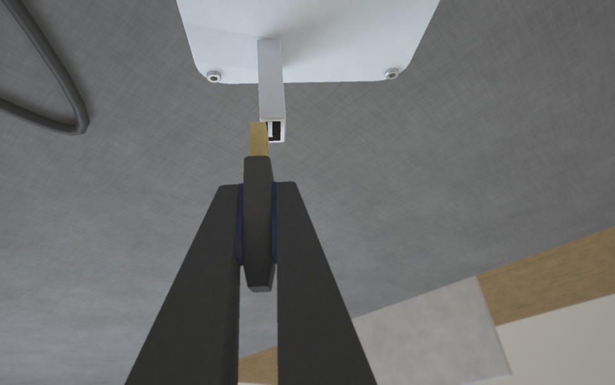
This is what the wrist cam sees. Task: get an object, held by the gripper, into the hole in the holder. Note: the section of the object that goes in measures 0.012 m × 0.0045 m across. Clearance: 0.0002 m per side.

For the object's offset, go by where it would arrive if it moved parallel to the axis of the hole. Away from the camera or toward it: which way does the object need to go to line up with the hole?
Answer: away

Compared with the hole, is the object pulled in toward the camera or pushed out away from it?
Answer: Pulled in

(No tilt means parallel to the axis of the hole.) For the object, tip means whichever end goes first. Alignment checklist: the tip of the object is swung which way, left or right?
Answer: right

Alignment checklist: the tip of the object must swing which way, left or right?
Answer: left

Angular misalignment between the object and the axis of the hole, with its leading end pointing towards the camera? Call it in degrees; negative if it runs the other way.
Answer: 0

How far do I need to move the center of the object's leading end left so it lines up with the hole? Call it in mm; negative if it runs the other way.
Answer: -4.0

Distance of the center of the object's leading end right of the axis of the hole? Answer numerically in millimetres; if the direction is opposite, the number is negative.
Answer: -4.0

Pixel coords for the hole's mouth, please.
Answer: [273, 131]

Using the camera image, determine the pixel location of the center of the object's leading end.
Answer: [260, 132]

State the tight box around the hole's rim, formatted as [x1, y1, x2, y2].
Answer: [264, 121, 280, 141]

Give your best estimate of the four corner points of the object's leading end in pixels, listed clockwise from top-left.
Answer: [249, 121], [265, 121], [269, 141], [254, 142]

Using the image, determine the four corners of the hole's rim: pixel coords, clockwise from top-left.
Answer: [264, 121], [280, 121], [280, 140], [265, 141]

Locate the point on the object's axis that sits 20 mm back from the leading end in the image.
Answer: [260, 195]

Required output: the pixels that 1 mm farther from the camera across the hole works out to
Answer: 1.6

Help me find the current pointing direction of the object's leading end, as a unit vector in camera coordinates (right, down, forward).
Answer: [-0.04, -0.93, 0.35]

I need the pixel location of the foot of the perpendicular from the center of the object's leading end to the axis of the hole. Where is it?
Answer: [273, 140]

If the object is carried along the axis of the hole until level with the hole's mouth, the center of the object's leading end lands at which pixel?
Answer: [259, 122]

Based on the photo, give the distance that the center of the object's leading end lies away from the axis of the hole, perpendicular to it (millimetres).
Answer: 6.9
